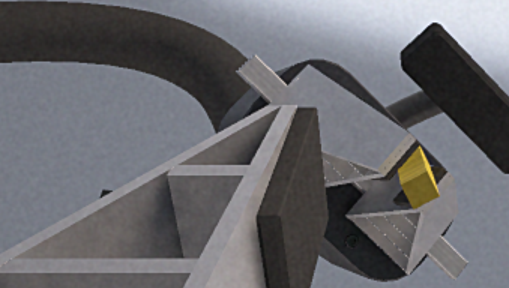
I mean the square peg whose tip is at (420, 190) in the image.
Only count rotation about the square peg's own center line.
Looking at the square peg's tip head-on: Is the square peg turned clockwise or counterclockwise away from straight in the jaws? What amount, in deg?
clockwise, 17°
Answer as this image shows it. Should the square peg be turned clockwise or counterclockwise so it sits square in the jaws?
counterclockwise
